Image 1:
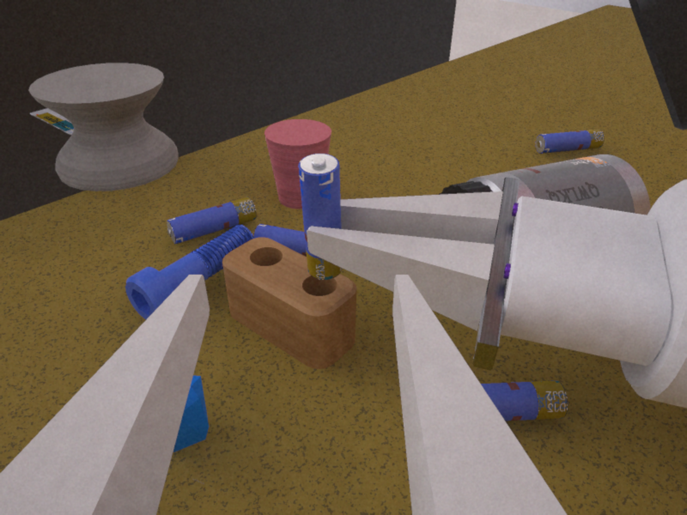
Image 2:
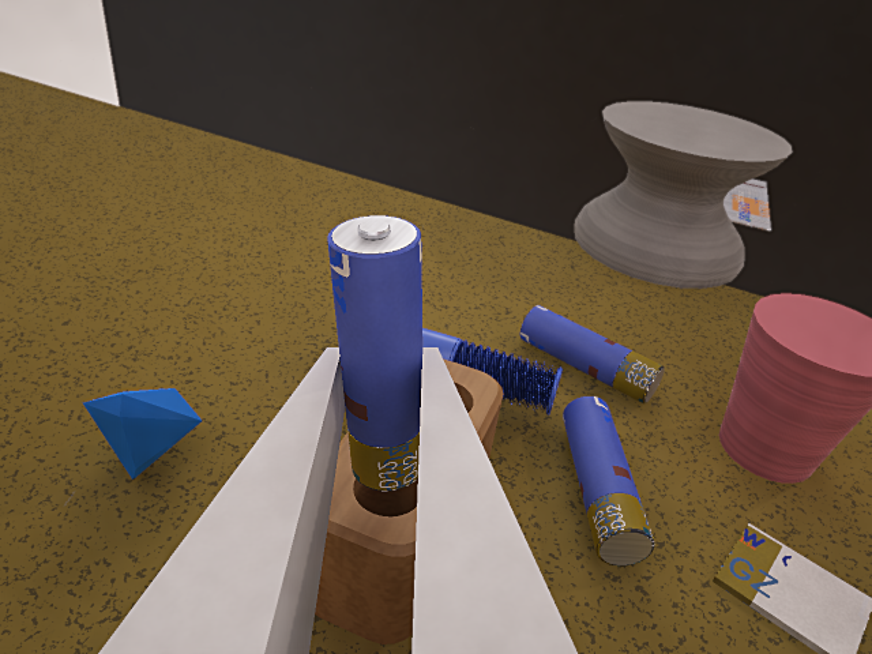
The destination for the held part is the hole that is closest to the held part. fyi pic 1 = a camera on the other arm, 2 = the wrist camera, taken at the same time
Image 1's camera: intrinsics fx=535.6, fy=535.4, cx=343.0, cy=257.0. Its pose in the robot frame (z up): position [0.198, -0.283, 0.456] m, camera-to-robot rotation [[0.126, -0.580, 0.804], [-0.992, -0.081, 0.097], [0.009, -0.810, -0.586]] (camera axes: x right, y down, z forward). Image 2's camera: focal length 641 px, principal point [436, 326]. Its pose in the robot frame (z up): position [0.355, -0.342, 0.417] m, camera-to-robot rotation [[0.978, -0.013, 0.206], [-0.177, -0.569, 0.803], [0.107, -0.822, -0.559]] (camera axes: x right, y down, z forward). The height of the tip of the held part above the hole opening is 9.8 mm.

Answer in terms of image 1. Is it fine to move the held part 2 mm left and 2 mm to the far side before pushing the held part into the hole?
Not yet. Swing the held part's rear end 6 degrees to the far side, pivoting on its tip. Then make that move, and slide it straight in.
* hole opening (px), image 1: [319, 284]
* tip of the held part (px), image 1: [325, 268]
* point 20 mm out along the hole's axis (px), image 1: [318, 246]
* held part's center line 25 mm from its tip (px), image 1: [322, 220]
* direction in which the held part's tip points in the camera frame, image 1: [0.02, 0.75, 0.67]
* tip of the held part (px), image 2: [388, 464]
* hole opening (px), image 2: [389, 488]
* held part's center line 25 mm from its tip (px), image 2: [382, 363]
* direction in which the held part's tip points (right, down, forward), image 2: [0.00, 0.83, 0.56]
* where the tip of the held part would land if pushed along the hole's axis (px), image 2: [385, 498]
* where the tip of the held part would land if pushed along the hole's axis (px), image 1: [325, 287]
